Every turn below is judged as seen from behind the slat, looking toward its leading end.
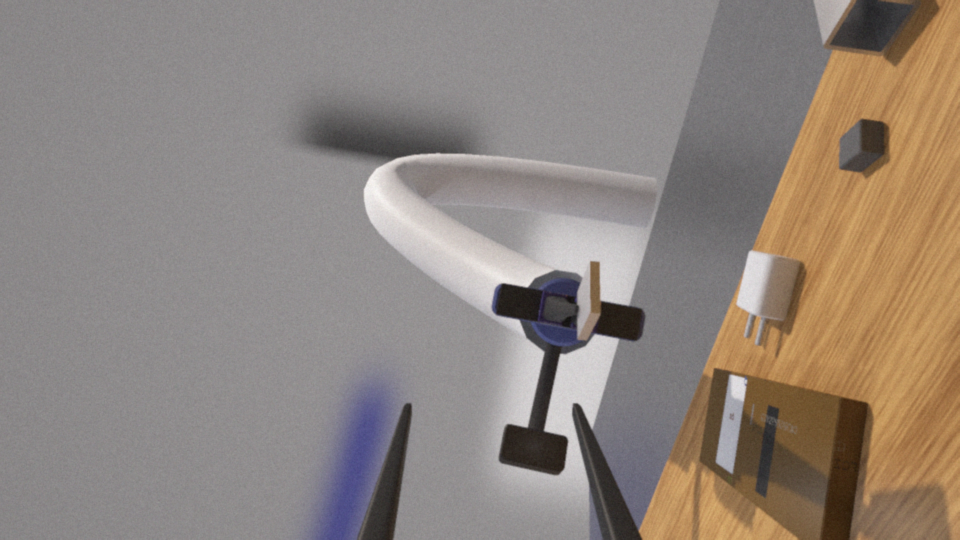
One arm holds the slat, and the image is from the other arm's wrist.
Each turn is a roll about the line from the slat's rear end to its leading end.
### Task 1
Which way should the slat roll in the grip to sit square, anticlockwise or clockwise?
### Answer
anticlockwise
